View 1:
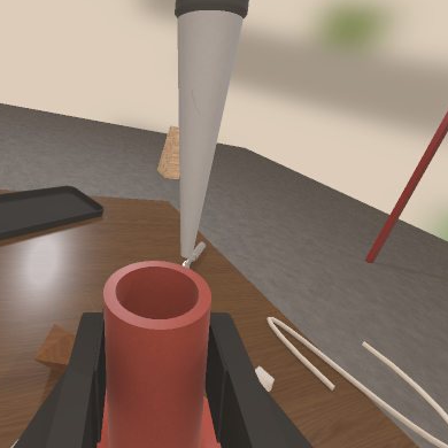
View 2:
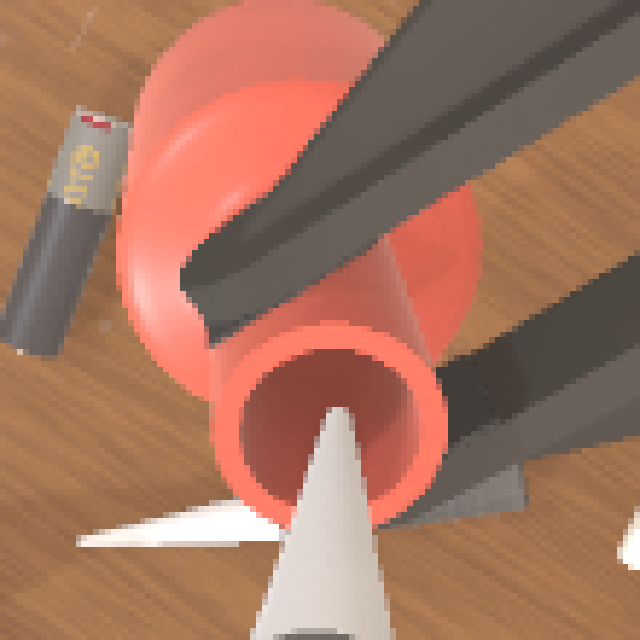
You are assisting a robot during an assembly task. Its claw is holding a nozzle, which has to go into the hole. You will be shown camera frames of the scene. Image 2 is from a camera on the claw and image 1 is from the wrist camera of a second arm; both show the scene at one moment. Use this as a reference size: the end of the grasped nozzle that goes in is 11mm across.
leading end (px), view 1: (186, 255)
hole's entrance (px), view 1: (156, 289)
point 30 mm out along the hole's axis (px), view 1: (159, 152)
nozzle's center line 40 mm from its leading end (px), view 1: (207, 38)
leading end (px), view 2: (338, 418)
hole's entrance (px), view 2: (330, 432)
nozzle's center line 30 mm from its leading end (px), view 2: (326, 596)
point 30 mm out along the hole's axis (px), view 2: (360, 598)
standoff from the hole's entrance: 10.2 mm
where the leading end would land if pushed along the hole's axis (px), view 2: (329, 372)
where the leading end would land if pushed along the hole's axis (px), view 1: (184, 299)
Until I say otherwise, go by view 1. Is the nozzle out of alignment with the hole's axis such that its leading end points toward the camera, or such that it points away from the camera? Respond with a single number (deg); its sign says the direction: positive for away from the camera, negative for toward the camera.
-6
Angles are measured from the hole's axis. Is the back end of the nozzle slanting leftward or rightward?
It slants rightward.
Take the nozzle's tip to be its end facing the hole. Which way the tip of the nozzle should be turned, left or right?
It should be turned to the right.
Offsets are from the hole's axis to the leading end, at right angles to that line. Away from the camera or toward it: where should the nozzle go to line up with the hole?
Away from it
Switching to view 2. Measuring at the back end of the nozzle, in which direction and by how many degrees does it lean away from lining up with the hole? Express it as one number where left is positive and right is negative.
+6°
